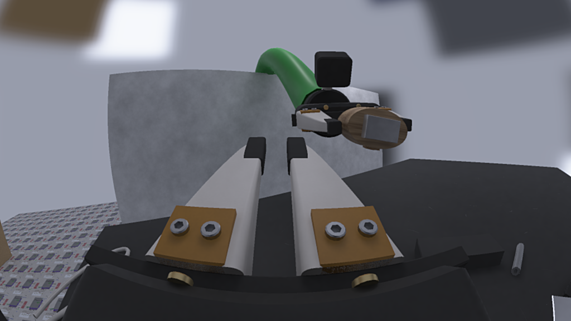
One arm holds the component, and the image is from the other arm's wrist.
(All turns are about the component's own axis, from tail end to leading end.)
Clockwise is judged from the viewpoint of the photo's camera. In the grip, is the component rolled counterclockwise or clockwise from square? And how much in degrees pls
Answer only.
11 degrees clockwise
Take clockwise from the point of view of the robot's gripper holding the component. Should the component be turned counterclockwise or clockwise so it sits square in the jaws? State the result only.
Clockwise
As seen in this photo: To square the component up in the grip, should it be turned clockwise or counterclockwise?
Counterclockwise
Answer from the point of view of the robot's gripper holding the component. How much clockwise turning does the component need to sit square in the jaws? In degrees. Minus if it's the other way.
11
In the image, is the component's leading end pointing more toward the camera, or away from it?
Toward
